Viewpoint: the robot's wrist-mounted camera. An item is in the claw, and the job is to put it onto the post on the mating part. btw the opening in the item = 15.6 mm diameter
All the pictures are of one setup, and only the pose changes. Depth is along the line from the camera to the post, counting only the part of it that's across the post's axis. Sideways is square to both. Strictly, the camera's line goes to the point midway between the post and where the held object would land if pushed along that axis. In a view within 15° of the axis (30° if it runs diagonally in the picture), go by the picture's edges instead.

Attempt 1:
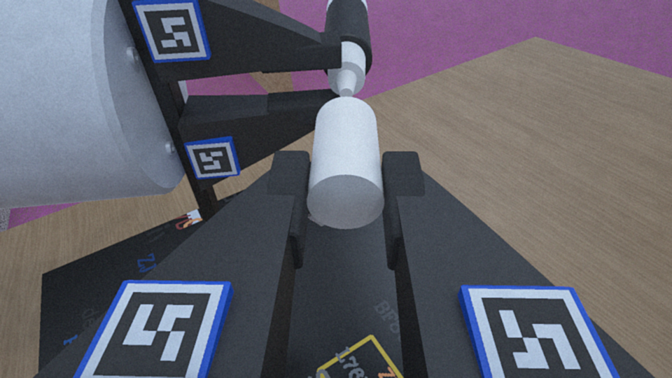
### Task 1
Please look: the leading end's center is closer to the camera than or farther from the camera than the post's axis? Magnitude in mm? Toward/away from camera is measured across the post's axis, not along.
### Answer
0.0 mm

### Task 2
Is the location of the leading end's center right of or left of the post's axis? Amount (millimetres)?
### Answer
0.0 mm

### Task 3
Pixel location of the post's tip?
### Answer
[346, 94]

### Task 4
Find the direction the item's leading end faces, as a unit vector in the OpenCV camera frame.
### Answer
[0.02, -0.68, 0.73]

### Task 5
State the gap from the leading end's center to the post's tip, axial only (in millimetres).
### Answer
18.0 mm

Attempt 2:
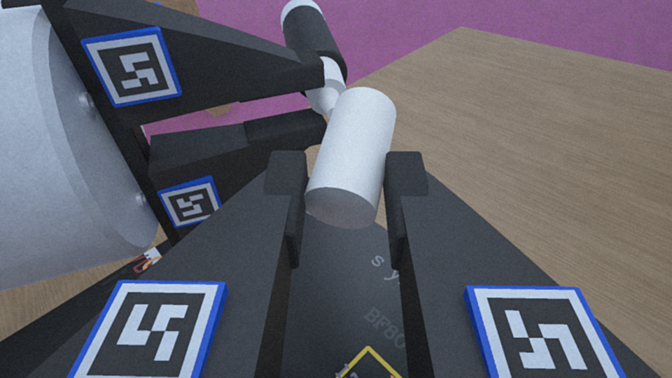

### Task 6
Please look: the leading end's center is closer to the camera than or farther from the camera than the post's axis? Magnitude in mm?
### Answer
closer, 2.0 mm

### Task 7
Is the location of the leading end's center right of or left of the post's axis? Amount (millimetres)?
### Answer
right, 9.2 mm

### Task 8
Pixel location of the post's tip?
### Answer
[333, 114]

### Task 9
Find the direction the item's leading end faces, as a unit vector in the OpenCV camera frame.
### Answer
[0.23, -0.81, 0.55]

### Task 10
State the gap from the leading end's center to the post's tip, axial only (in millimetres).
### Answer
8.6 mm

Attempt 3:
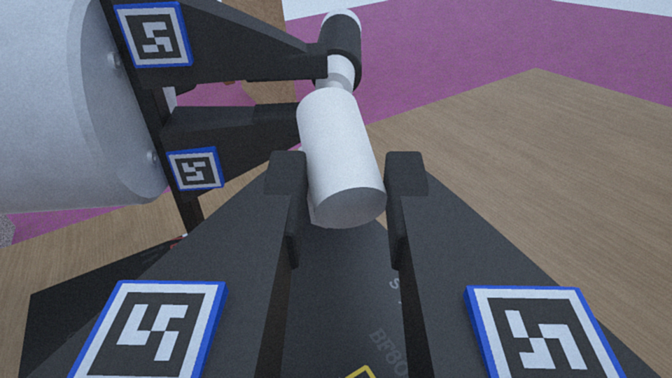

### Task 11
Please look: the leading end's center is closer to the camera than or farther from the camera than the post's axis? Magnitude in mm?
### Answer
closer, 4.4 mm

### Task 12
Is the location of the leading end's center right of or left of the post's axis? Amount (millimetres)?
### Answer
left, 1.3 mm

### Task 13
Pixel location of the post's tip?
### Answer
[332, 104]

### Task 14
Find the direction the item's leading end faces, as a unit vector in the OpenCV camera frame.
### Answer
[-0.19, -0.80, 0.56]

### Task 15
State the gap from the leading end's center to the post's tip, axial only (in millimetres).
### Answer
14.6 mm

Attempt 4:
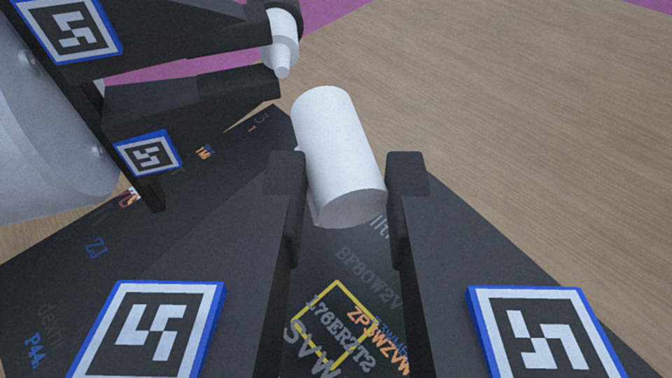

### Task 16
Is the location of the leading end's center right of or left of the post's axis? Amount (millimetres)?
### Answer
right, 9.9 mm

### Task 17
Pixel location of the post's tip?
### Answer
[282, 72]

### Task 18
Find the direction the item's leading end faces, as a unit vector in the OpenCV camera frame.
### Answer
[-0.26, -0.82, 0.51]

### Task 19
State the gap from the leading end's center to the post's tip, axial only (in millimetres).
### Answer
20.6 mm

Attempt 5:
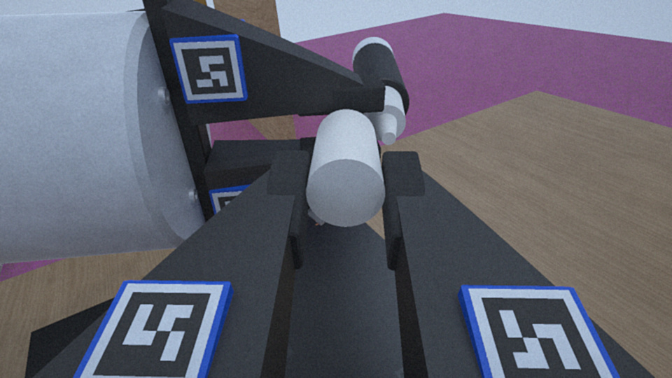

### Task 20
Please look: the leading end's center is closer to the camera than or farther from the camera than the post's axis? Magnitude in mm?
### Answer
closer, 2.5 mm

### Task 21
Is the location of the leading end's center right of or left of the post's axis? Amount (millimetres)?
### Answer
left, 13.3 mm

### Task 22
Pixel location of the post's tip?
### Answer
[388, 138]

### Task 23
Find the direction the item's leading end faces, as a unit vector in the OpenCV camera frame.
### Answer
[0.03, -0.51, 0.86]

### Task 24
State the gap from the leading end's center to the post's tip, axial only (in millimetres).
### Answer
0.9 mm

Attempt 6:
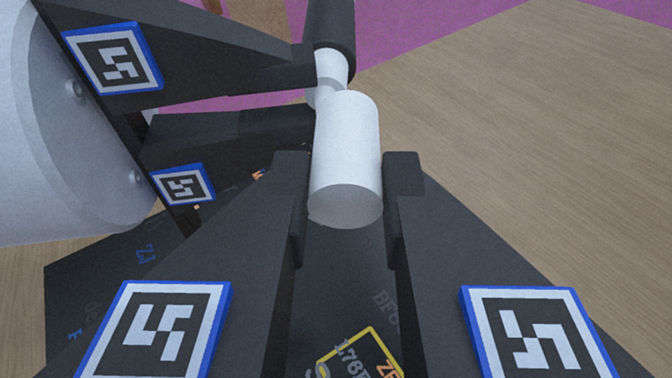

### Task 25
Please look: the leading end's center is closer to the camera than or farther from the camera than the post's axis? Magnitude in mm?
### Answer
closer, 1.2 mm

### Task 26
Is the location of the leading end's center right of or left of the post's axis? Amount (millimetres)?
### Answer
right, 7.1 mm

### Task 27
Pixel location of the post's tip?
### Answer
[323, 116]

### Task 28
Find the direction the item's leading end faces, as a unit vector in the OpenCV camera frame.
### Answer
[0.04, -0.77, 0.63]

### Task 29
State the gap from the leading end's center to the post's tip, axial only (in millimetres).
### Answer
0.4 mm

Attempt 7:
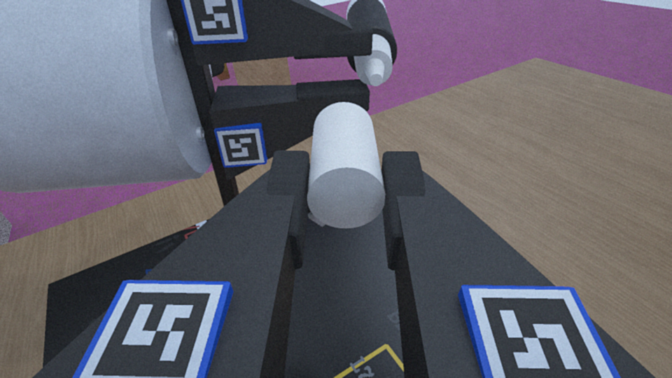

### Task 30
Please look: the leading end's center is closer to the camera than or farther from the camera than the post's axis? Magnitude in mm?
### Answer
farther, 5.1 mm

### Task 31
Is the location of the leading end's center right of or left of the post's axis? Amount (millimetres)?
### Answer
left, 11.7 mm

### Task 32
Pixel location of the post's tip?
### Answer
[376, 80]

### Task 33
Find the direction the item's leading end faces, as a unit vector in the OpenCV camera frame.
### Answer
[0.00, -0.61, 0.80]

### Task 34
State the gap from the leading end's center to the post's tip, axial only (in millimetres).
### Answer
23.8 mm

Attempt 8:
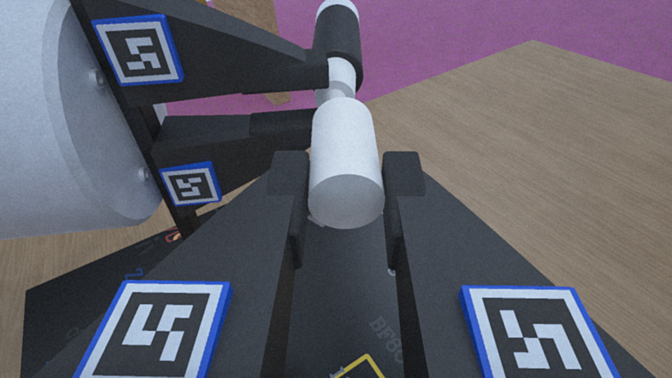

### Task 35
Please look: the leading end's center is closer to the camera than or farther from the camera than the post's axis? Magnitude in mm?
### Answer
closer, 0.1 mm

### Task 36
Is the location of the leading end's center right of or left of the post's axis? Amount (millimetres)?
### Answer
right, 2.6 mm

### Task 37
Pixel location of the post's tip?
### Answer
[334, 116]

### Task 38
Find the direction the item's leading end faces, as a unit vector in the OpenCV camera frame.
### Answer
[-0.02, -0.68, 0.73]

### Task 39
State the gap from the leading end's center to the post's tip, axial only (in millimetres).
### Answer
4.2 mm
